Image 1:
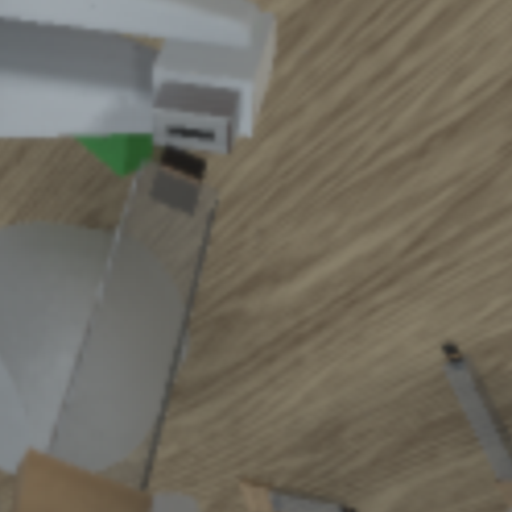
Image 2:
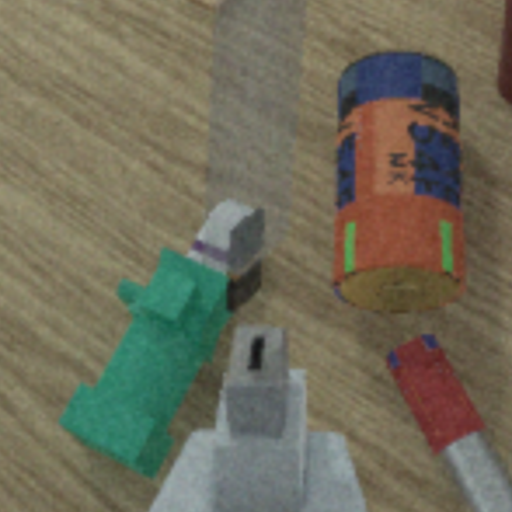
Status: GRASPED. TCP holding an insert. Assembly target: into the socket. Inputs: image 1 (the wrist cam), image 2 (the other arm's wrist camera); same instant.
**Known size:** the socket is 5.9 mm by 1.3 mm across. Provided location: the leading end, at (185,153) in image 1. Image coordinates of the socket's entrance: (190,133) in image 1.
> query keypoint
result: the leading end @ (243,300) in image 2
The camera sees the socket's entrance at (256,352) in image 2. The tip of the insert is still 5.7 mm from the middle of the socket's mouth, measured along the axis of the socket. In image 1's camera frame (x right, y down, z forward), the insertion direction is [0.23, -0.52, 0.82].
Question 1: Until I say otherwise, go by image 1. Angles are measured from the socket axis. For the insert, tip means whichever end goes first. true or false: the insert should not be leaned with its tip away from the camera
false

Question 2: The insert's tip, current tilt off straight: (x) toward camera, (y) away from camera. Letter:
x

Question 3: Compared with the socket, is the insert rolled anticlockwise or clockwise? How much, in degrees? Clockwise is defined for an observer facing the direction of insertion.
Clockwise, 22°

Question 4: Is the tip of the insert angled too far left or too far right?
Too far left

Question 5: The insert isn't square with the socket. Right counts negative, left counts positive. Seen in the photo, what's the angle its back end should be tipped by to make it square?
3°

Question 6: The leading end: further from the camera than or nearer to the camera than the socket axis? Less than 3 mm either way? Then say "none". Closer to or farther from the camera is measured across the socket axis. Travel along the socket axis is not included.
none
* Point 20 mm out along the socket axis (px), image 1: (151,235)
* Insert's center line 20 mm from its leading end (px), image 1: (151,277)
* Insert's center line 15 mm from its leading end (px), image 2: (251,157)
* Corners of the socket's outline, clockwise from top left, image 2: (252,335), (265,335), (260,370), (247,370)
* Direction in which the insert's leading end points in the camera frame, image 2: [-0.10, 0.93, 0.34]
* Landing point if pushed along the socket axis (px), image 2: (246,348)
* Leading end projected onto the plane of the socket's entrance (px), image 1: (196,126)
